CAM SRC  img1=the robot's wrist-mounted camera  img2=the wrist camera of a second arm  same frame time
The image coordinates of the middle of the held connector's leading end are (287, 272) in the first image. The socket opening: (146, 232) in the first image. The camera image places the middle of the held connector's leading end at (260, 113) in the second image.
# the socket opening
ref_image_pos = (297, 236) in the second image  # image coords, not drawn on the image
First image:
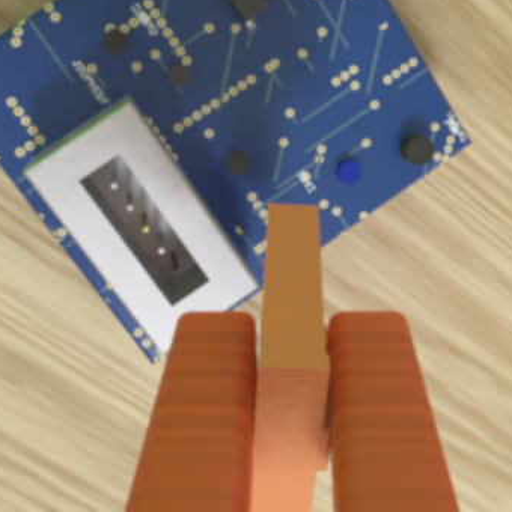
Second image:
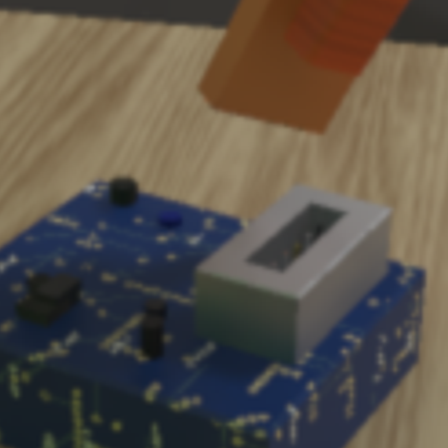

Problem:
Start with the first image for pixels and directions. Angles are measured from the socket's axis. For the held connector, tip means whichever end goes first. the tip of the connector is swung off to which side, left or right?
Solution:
right
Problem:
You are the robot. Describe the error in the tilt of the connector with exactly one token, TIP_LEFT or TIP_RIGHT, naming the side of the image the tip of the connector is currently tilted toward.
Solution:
TIP_RIGHT
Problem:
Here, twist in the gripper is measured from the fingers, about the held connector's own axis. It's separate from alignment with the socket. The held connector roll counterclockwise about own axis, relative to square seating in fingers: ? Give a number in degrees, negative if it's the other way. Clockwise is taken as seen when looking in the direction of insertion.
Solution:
-4
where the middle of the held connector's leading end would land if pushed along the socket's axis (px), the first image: (270, 245)
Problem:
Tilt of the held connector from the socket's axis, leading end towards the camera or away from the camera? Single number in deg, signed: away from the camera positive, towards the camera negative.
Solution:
-18
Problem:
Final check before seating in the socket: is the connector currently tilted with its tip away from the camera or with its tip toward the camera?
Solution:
It is tilted with its tip 18° toward the camera.
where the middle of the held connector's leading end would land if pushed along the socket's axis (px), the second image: (257, 186)
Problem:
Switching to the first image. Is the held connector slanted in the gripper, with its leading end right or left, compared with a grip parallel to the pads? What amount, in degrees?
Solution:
0 degrees
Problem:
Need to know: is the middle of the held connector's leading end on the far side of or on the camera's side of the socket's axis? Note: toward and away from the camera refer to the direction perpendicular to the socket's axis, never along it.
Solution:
far side
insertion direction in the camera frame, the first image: [-0.21, -0.16, 0.97]
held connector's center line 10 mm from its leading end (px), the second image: (287, 63)
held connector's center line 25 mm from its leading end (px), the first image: (286, 417)
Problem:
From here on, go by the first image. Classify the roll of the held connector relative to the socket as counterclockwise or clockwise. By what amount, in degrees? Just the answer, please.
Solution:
clockwise, 34 degrees
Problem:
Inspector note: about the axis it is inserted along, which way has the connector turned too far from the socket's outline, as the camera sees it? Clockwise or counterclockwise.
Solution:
clockwise
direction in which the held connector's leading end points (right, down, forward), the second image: [-0.44, 0.76, 0.47]
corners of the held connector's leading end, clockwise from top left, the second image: (195, 88), (305, 115), (322, 136), (211, 110)
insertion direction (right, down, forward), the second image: [-0.02, 0.84, 0.54]
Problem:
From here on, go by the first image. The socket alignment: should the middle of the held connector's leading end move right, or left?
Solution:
left
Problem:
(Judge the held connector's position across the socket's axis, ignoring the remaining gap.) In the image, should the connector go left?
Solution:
Yes
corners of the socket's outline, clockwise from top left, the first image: (78, 181), (119, 153), (210, 280), (171, 307)
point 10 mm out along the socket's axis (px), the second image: (300, 181)
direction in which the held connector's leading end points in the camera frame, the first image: [0.00, -0.52, 0.85]
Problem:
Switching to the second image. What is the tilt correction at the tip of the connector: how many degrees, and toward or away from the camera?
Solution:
2° away from the camera
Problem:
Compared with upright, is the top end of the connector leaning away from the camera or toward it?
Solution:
away
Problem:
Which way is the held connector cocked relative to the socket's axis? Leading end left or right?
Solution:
left
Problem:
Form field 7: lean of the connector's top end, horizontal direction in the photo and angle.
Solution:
Right, 25°
